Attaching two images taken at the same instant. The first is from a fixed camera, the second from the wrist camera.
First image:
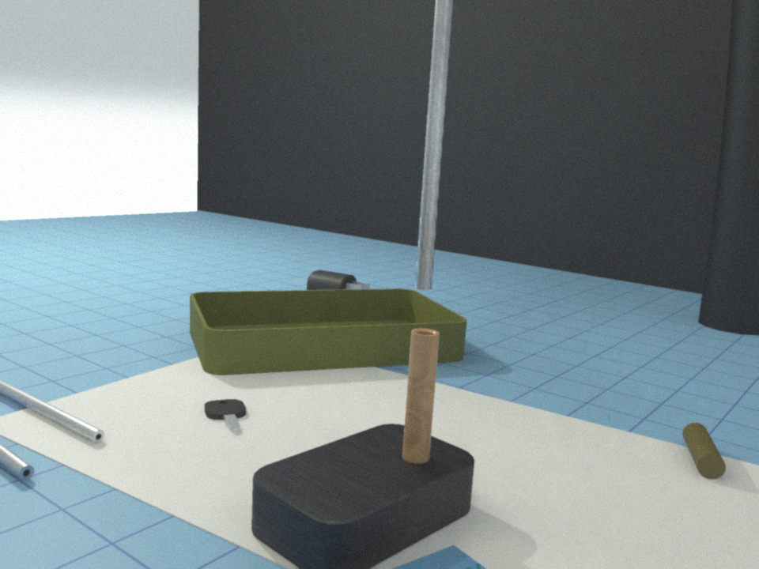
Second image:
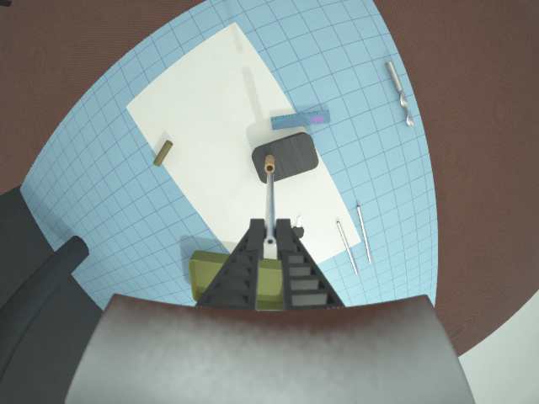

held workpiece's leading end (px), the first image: [423, 288]
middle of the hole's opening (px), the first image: [425, 332]
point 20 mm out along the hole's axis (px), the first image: [429, 282]
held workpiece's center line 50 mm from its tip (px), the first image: [432, 159]
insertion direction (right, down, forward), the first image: [-0.06, 0.98, 0.19]
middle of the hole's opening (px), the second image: [269, 168]
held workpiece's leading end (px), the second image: [270, 174]
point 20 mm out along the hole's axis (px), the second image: [269, 173]
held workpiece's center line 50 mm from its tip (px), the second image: [270, 191]
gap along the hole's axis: 17.2 mm
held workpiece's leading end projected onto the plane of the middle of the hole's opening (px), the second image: [270, 170]
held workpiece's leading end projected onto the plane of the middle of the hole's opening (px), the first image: [420, 330]

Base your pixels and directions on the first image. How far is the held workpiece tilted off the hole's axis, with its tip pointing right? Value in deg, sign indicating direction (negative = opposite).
0

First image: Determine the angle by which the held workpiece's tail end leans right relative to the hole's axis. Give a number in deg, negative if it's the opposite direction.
0

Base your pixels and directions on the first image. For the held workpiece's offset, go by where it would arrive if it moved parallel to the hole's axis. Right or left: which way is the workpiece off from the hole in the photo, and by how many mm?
Left, 2.1 mm

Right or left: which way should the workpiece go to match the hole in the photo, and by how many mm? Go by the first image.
Right, 2.1 mm

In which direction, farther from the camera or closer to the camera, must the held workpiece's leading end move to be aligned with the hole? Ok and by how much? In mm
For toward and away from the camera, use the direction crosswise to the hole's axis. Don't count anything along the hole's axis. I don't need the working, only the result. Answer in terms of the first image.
closer, 1.7 mm

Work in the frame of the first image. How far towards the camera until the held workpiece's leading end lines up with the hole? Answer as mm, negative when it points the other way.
1.7
